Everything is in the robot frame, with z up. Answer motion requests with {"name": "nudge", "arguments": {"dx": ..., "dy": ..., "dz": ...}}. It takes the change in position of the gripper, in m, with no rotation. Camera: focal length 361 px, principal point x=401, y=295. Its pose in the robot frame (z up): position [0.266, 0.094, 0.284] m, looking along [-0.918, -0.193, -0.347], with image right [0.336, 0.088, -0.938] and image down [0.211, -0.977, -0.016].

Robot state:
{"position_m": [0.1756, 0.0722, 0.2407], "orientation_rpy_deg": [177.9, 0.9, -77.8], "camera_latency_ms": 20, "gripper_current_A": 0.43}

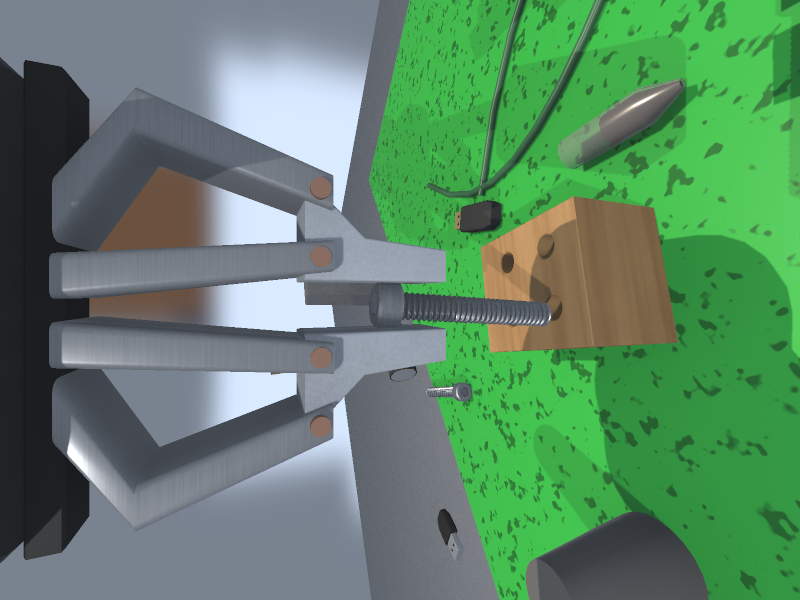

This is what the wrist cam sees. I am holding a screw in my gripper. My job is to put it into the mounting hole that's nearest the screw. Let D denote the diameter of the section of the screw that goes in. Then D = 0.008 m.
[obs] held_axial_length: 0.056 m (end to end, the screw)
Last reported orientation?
[177.9, 0.9, -77.8]
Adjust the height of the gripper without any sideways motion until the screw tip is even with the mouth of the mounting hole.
{"name": "nudge", "arguments": {"dx": 0.0000, "dy": 0.0000, "dz": -0.0101}}
